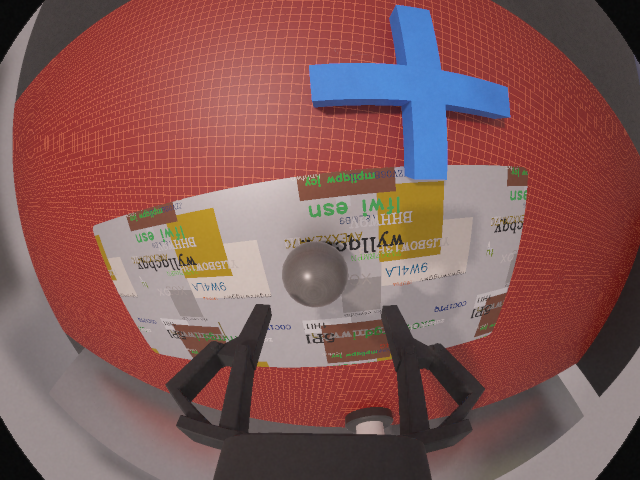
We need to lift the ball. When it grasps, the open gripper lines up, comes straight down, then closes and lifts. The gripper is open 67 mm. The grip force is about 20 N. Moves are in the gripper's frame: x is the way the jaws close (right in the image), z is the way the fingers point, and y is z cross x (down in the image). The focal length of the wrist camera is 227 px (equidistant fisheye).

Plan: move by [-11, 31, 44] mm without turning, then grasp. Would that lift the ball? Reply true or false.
false

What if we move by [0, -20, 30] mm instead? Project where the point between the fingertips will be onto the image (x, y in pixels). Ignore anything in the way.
[326, 259]

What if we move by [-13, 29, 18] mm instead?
[308, 325]

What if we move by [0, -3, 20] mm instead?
[326, 290]

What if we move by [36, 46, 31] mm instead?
[369, 329]
